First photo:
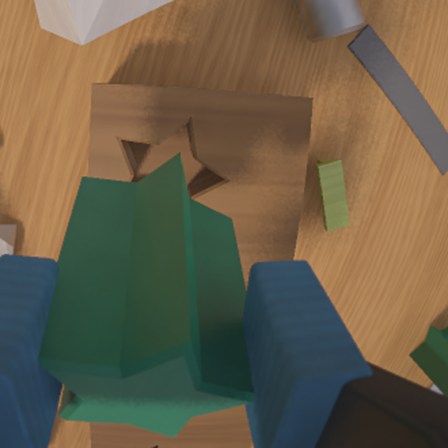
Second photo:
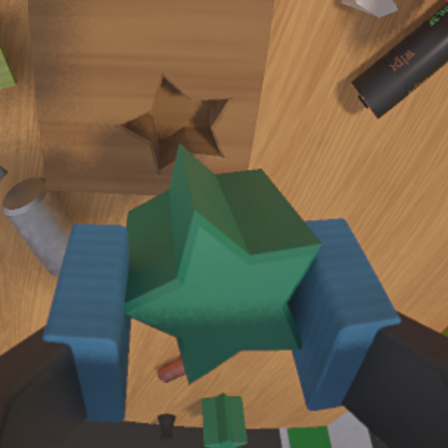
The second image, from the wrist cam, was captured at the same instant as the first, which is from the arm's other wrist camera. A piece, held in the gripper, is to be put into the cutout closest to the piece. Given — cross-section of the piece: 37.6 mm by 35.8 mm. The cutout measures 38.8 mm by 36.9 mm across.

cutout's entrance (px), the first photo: (166, 177)
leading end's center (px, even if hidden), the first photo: (151, 214)
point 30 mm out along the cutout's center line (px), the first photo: (169, 202)
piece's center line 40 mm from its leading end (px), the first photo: (145, 356)
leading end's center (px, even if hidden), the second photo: (201, 209)
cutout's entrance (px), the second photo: (178, 129)
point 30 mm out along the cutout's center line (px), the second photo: (182, 184)
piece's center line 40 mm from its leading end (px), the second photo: (220, 283)
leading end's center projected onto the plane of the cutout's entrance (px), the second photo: (192, 128)
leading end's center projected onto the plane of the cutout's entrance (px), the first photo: (153, 177)

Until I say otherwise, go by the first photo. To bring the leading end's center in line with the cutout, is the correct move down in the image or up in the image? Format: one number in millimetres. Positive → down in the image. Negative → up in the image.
0.1

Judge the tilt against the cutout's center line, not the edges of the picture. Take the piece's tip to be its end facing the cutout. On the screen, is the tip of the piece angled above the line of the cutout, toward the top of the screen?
Yes

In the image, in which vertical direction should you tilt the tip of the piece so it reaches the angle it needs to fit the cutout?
Down

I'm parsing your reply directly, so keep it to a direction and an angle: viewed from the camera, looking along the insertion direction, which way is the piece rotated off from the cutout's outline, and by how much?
counterclockwise 2°

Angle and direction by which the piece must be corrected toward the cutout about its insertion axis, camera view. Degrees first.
2° clockwise
